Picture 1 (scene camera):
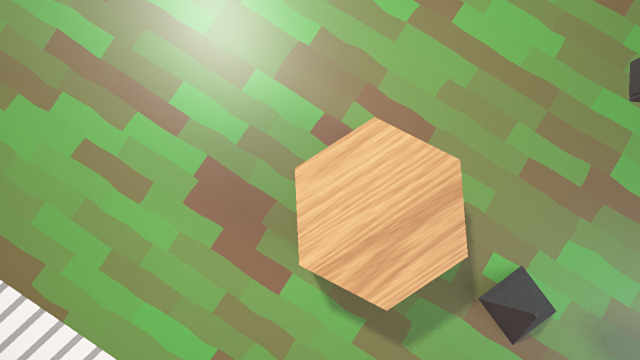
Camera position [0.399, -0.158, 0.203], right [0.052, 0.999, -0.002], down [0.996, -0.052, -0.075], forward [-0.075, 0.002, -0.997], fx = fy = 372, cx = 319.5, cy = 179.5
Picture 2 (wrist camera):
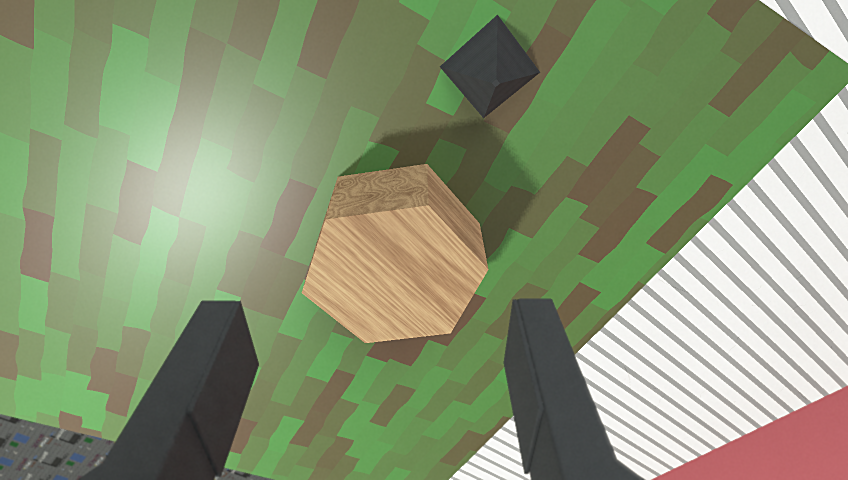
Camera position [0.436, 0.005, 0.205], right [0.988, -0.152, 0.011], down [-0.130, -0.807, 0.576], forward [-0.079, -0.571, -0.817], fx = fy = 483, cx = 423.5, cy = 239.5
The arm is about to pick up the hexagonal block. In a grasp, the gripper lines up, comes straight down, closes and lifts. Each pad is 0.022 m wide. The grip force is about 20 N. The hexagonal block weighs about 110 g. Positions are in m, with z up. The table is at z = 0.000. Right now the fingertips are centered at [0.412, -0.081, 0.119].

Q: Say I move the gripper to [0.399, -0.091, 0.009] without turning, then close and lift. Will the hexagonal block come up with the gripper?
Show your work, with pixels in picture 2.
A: Open fingertips: [299, 173] and [442, 172]
Their height above the table: 0.009 m
Way in: a finger hits the hexagonal block at [446, 226].
Answer: No
